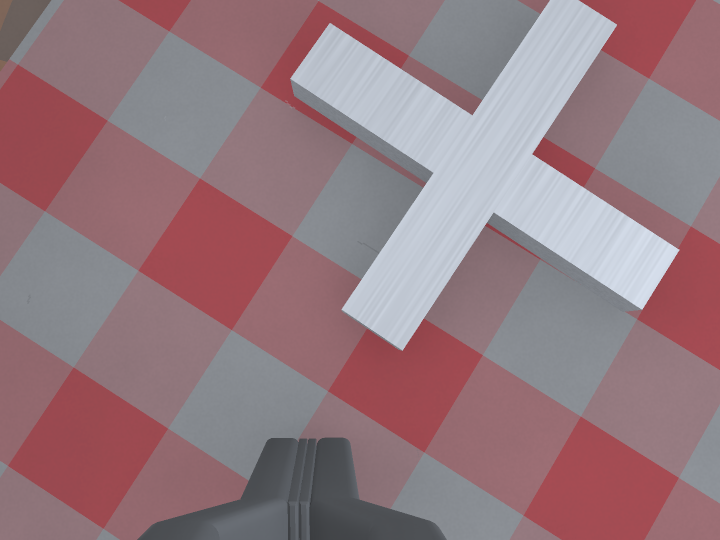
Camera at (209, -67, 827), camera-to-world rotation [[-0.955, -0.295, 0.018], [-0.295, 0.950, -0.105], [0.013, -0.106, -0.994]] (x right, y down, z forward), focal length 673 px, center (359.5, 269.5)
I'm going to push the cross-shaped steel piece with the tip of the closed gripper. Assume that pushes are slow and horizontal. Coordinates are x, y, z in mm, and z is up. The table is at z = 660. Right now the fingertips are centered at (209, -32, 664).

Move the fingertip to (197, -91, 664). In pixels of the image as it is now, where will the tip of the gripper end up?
(427, 262)

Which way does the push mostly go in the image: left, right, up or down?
up

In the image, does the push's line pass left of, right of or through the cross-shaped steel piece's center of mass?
Through it

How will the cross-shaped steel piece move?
It slides along with almost no turn.
